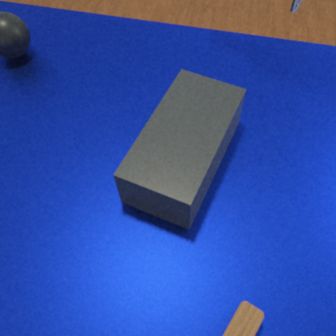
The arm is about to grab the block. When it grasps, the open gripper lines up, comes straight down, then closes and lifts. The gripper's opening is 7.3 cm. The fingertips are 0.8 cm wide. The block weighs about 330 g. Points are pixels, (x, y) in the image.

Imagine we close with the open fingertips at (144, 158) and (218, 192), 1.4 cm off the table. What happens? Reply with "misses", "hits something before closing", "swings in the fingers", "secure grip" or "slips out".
hits something before closing
